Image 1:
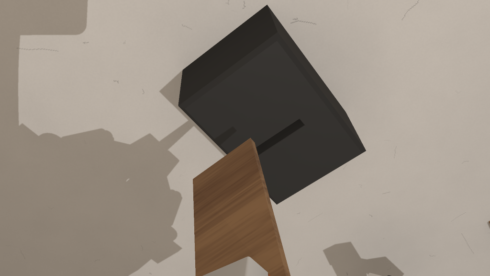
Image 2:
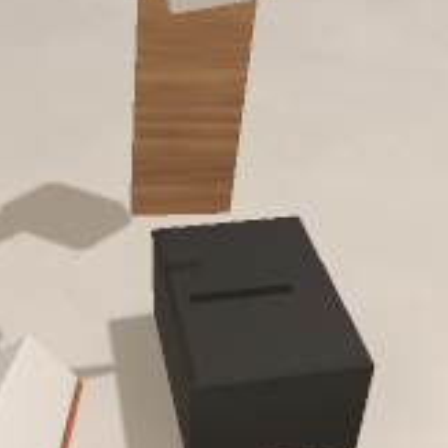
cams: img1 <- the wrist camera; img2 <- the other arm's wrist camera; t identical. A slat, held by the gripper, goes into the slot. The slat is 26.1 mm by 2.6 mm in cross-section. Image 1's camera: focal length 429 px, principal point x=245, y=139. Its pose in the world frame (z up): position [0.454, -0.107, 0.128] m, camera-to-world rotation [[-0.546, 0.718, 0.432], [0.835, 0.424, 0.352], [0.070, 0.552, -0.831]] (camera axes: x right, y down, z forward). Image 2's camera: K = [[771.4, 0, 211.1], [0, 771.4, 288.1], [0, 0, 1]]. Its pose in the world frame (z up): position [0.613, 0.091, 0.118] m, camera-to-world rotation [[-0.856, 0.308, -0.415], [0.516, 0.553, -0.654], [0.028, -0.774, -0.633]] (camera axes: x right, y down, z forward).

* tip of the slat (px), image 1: x=223, y=160
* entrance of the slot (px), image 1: x=273, y=141
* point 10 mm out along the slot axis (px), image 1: x=276, y=155
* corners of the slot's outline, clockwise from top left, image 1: x=243, y=156, x=299, y=119, x=304, y=125, x=248, y=161
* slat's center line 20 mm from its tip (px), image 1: x=228, y=195
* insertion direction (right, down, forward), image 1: [-0.07, -0.55, 0.83]
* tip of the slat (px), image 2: x=180, y=212
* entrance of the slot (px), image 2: x=241, y=293
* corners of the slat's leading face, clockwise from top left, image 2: x=130, y=211, x=227, y=208, x=229, y=213, x=131, y=216
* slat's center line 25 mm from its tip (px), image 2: x=187, y=125
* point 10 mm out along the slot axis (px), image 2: x=243, y=263
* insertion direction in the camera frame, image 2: [-0.03, 0.77, 0.63]
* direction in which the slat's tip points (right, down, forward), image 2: [-0.09, 0.78, 0.62]
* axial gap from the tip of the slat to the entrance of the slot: 17.0 mm
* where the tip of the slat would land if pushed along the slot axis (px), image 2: x=180, y=263
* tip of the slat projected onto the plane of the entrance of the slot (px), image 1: x=222, y=134

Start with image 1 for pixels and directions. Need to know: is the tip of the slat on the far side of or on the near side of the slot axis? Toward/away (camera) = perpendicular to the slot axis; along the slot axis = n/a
near side

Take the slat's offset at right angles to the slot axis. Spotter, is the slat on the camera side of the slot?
Yes

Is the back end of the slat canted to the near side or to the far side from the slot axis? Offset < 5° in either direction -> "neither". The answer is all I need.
neither

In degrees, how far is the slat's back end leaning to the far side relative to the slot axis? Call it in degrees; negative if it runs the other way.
-2.3

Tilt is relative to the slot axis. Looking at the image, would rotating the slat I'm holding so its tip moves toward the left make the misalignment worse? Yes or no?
Yes

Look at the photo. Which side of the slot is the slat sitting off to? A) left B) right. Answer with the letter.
A

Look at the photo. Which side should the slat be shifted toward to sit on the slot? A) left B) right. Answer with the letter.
B
